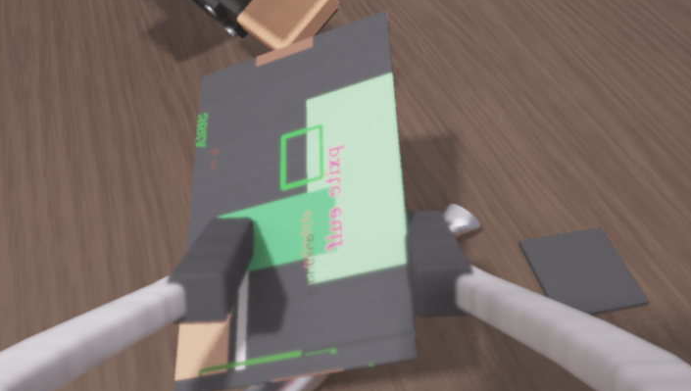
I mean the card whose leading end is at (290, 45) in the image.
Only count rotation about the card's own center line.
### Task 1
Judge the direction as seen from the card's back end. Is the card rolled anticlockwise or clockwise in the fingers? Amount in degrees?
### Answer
anticlockwise, 24.0 deg

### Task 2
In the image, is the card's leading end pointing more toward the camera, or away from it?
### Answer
away

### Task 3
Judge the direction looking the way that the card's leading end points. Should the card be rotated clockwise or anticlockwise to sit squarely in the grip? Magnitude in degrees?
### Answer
clockwise, 24.0 deg
